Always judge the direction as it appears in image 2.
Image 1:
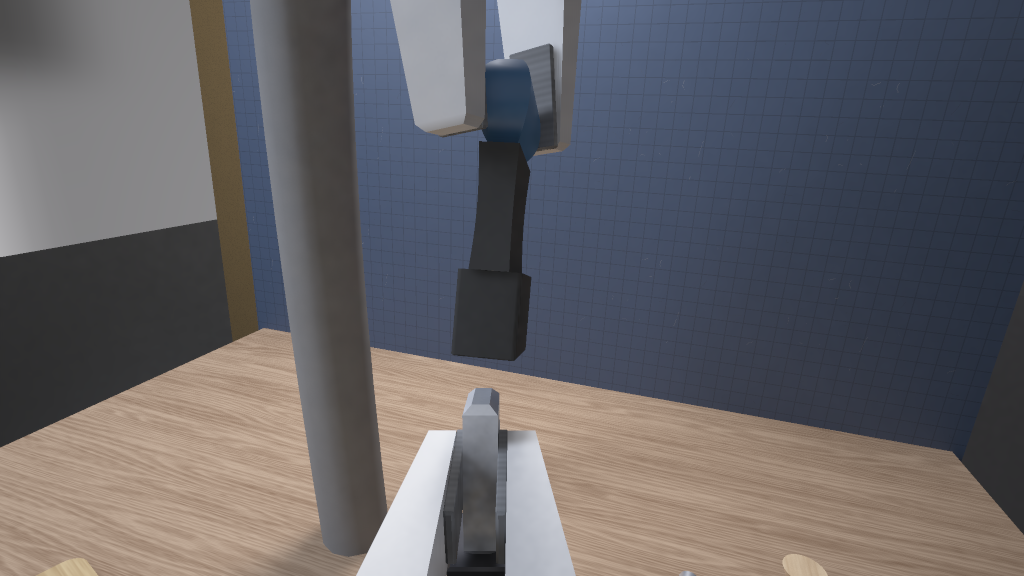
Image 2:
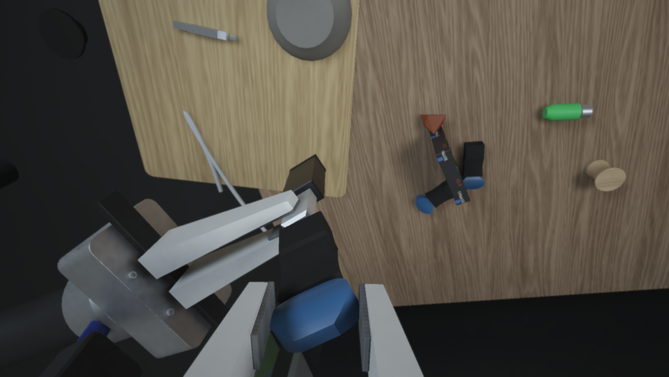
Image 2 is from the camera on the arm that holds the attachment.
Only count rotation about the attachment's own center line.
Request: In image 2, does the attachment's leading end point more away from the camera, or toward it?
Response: Away

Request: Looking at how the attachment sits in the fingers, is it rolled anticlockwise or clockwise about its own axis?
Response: Anticlockwise
